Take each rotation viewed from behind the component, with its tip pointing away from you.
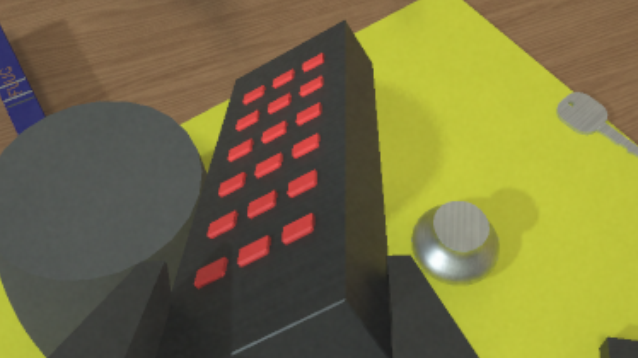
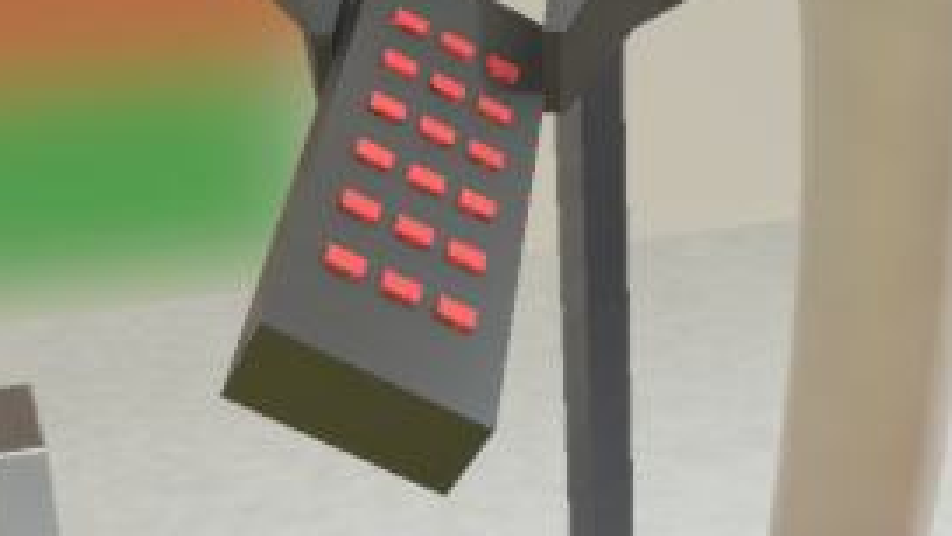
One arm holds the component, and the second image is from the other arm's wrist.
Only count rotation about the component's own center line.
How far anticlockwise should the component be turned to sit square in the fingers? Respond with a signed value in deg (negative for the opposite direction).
-29

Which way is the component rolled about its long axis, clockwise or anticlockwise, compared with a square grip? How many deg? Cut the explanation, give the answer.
Anticlockwise, 29°
